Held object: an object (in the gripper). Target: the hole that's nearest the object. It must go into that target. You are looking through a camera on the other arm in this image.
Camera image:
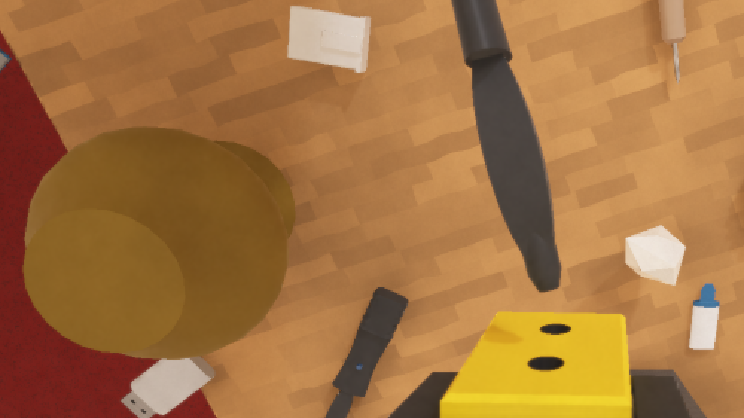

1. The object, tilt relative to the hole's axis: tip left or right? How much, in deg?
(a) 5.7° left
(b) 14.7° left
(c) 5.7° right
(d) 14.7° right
d
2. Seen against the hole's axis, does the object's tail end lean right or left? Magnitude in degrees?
Left, 14.7°
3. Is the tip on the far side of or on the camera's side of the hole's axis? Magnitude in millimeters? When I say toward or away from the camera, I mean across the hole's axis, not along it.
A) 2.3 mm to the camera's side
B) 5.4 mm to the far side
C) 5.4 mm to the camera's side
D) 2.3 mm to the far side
B
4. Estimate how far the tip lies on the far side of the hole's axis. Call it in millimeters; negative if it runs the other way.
+5.4
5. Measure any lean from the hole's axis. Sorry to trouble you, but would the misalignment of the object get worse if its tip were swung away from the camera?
No
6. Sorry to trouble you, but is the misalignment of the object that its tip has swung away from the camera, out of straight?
No
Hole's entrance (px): (546, 363)
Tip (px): (549, 289)
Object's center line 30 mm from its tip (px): (492, 72)
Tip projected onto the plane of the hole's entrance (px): (549, 351)
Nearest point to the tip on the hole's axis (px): (546, 297)
